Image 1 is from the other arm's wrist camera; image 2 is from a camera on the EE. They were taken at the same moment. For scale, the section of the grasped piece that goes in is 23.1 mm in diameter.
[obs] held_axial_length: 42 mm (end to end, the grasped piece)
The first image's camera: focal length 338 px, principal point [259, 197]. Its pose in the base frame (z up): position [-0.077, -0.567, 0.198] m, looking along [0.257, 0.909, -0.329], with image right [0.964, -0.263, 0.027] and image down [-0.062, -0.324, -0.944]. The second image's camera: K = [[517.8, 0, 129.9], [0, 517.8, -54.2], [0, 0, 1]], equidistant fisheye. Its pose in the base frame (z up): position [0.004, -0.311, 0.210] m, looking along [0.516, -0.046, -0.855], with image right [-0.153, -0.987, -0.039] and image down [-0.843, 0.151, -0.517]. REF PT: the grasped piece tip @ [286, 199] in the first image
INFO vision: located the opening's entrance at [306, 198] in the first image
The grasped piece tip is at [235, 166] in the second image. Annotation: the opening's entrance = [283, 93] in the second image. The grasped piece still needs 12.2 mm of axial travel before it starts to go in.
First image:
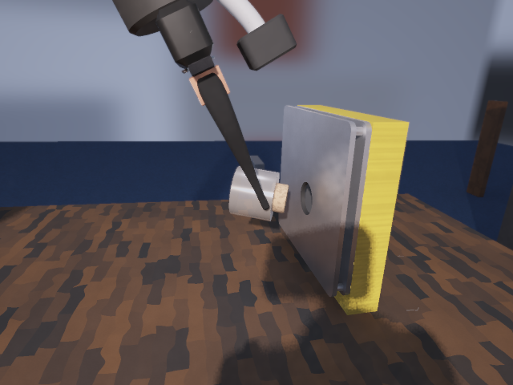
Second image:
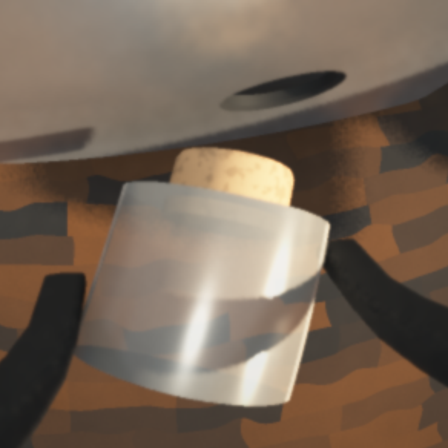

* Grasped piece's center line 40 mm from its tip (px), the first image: [237, 190]
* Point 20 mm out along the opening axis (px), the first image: [281, 199]
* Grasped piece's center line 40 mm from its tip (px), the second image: [181, 367]
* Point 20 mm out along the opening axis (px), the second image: [303, 192]
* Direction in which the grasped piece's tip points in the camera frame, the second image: [0.28, -0.77, 0.57]
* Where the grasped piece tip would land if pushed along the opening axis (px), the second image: [225, 107]
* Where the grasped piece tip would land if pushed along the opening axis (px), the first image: [300, 198]
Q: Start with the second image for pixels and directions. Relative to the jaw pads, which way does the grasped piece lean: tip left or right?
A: Right
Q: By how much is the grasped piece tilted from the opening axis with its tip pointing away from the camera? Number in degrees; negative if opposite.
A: 12
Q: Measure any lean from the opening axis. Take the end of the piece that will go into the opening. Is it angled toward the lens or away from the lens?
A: Away from the lens
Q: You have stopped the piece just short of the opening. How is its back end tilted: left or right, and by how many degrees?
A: Left, 20°
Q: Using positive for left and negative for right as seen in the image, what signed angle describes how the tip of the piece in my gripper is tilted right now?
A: -20°
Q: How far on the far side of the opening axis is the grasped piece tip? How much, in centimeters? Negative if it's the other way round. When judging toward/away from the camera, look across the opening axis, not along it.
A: 0.13
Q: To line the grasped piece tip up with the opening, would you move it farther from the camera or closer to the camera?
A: Closer
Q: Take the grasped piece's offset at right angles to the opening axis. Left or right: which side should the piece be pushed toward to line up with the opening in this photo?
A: right
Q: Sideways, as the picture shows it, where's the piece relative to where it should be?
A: Too far left
